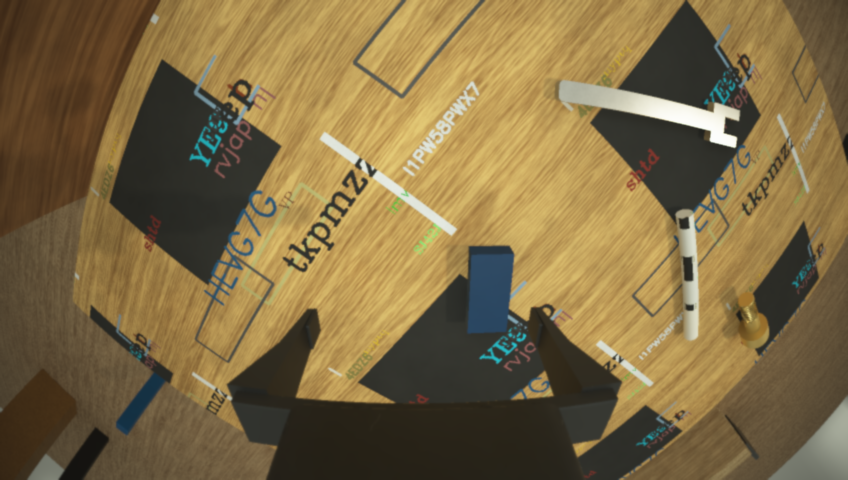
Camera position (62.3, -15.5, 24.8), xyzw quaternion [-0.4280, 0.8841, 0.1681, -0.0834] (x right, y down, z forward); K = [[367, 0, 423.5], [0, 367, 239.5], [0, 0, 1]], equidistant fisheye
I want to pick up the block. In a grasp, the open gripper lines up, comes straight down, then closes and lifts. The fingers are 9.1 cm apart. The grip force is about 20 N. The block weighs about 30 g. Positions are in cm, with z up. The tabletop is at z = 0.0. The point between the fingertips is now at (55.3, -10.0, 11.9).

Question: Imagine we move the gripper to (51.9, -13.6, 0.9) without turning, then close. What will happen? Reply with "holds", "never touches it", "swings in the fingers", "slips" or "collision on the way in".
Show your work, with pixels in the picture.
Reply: Open fingertips: (428, 238) and (553, 237)
Their height above the table: 0.9 cm
Way in: clear.
Between the pads: nothing. They close 0.4 cm to the side of it.
Answer: never touches it
